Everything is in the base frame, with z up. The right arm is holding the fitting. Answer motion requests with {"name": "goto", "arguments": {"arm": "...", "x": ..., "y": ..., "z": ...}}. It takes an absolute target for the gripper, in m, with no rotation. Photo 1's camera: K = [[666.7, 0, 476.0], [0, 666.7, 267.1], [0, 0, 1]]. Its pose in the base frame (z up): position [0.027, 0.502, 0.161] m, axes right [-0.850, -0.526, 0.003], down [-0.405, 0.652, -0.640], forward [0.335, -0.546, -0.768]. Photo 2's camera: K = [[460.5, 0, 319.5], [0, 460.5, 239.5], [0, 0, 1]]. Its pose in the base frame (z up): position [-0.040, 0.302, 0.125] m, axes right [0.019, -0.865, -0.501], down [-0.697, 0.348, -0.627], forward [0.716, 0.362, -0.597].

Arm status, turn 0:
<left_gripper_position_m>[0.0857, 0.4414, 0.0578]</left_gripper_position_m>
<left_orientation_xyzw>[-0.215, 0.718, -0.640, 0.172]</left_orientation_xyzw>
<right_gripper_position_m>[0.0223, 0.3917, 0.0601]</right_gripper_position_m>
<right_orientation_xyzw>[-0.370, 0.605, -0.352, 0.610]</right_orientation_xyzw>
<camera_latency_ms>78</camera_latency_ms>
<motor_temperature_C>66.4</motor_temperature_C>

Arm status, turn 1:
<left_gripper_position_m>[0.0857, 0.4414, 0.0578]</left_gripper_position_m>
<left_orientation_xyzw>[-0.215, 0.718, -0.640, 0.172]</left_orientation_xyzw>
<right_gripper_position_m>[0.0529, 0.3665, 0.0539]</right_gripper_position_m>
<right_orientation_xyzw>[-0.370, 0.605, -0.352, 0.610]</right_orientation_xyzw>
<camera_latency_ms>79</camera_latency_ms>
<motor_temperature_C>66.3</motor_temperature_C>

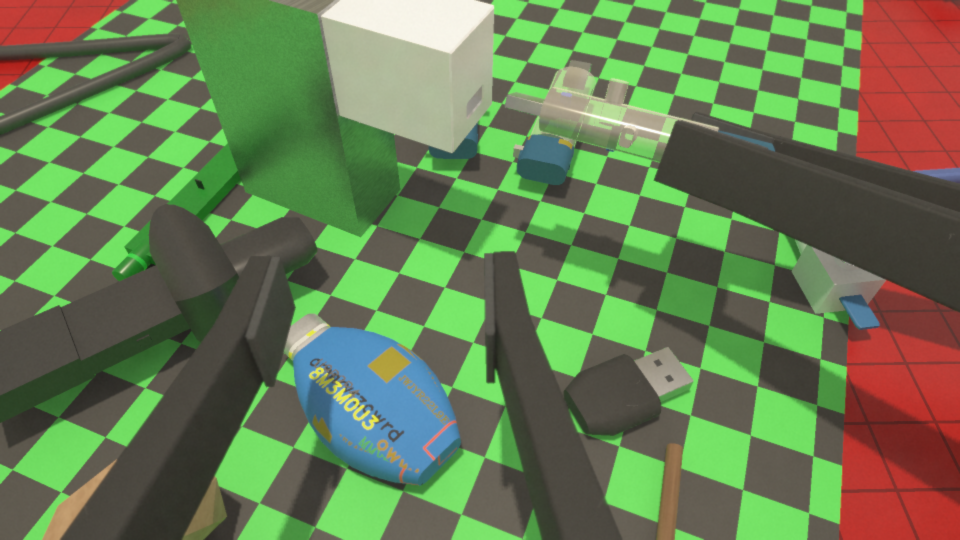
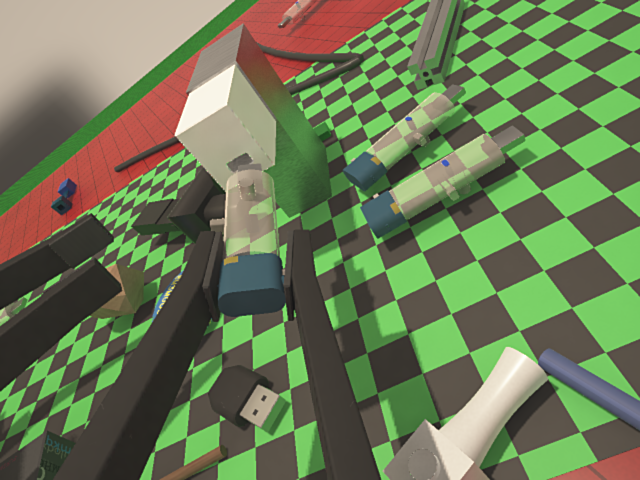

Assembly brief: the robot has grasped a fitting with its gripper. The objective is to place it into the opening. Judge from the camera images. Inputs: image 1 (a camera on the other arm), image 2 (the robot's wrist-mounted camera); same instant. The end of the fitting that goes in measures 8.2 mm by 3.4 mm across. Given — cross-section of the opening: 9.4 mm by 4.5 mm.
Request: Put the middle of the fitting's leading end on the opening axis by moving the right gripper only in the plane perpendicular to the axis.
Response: {"name": "goto", "arguments": {"arm": "right", "x": 0.0524, "y": 0.3716, "z": 0.0540}}
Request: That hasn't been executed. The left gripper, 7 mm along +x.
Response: {"name": "goto", "arguments": {"arm": "left", "x": 0.0927, "y": 0.4414, "z": 0.0578}}
